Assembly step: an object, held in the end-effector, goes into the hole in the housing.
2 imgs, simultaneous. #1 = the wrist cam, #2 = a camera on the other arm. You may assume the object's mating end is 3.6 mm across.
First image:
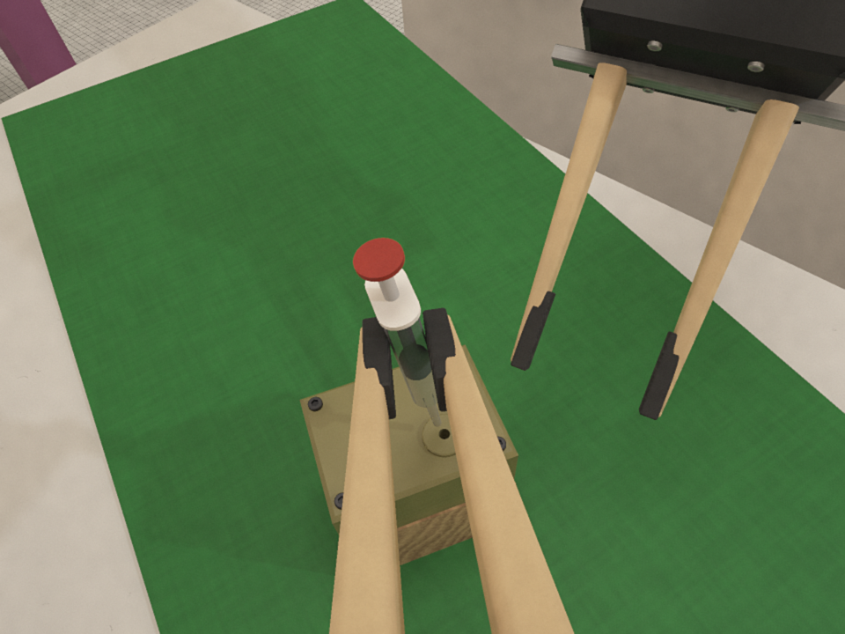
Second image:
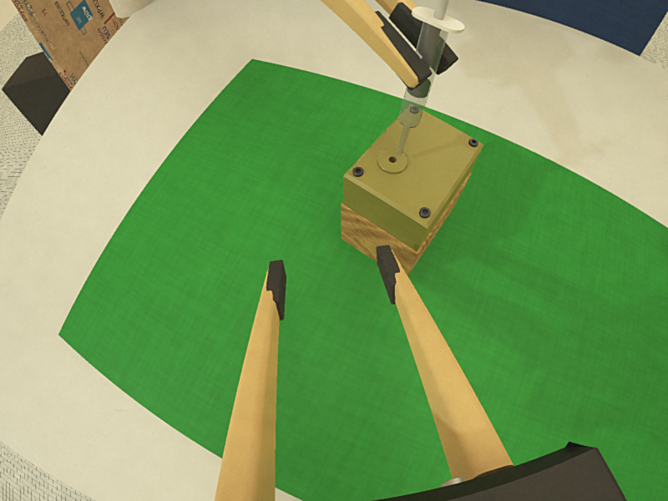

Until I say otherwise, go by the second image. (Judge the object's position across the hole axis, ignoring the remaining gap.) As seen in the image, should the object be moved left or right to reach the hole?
Left

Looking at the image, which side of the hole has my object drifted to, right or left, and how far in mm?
Right, 2.7 mm

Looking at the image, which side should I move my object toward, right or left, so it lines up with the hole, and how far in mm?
Left, 2.7 mm

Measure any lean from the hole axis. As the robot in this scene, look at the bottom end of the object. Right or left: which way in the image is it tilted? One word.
left

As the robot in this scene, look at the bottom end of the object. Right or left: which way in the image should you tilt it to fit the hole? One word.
right

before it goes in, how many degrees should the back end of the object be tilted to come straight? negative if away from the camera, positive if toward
+5°

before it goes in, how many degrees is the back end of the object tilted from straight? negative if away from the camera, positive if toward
-5°
